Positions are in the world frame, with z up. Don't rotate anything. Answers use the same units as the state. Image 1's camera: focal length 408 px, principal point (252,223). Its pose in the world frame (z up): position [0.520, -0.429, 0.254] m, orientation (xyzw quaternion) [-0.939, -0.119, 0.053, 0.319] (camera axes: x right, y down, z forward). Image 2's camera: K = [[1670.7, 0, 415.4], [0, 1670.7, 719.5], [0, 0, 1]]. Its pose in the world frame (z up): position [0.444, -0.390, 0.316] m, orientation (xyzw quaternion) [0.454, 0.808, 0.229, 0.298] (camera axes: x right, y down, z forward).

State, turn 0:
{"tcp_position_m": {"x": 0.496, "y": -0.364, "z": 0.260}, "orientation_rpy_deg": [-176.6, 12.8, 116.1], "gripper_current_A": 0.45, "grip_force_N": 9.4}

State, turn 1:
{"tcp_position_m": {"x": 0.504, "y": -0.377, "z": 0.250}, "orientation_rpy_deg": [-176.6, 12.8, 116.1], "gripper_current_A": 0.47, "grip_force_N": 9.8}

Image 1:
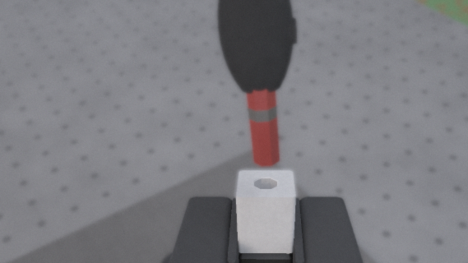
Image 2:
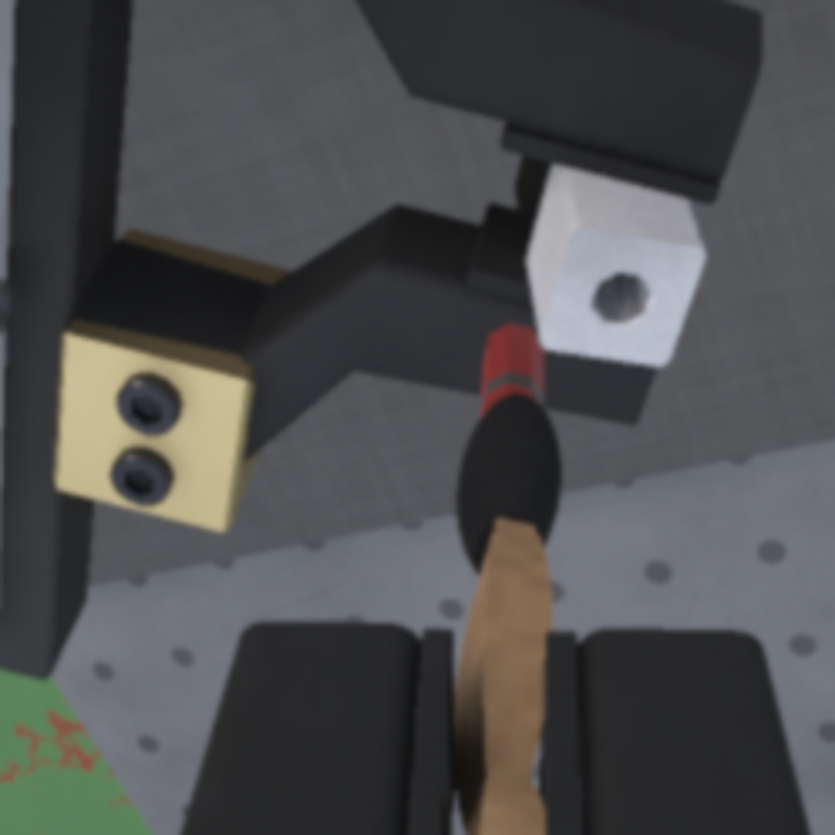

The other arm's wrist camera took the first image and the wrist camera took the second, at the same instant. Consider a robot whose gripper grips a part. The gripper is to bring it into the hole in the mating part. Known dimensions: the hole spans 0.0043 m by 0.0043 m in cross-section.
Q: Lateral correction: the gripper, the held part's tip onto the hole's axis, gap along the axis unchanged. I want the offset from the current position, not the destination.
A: {"x": -0.002, "y": 0.009, "z": -0.003}
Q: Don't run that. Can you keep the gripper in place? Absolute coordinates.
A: {"x": 0.504, "y": -0.377, "z": 0.250}
